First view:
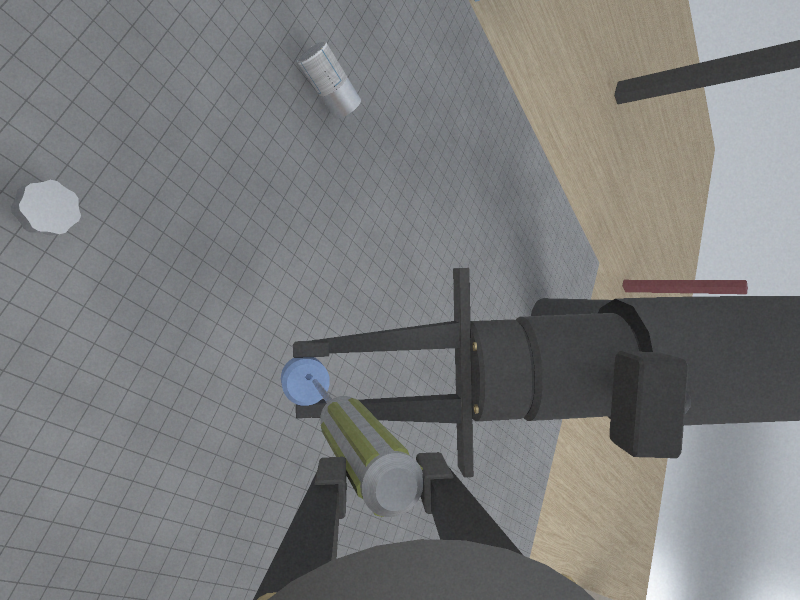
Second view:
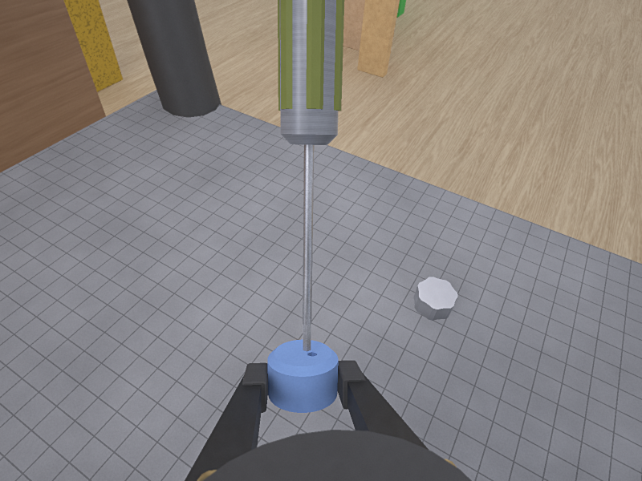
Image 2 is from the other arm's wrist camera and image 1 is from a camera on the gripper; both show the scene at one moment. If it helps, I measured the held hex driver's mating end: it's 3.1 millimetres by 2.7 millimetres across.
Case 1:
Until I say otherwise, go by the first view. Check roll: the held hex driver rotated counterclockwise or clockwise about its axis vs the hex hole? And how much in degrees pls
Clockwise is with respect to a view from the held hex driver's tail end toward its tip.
Unclear from this view: probably between 28° clockwise and 12° counterclockwise. A closer look or another angle would help.
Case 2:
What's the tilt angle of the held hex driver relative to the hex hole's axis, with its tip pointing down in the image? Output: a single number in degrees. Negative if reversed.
0
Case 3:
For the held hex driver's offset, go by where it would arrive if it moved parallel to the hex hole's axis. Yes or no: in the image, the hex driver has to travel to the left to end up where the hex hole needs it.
Yes
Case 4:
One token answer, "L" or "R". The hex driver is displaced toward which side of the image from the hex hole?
R
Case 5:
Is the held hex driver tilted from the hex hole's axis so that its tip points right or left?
Left
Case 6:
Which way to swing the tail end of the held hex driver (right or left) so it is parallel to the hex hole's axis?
Left
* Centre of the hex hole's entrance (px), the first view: (308, 376)
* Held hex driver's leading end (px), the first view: (314, 381)
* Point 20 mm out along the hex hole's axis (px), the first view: (312, 384)
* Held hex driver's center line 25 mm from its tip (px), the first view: (322, 391)
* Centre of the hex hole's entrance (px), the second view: (312, 353)
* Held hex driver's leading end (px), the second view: (306, 349)
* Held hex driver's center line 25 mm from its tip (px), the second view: (307, 282)
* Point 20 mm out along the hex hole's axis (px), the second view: (312, 300)
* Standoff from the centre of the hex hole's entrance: 3.0 mm
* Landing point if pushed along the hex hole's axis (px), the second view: (306, 357)
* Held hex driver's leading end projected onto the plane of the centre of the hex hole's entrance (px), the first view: (314, 380)
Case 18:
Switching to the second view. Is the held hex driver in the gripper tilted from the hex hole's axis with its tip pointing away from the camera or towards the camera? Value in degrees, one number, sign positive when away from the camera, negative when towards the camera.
2
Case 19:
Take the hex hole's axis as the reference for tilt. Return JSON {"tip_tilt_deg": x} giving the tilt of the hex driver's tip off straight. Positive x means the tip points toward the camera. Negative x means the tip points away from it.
{"tip_tilt_deg": -2}
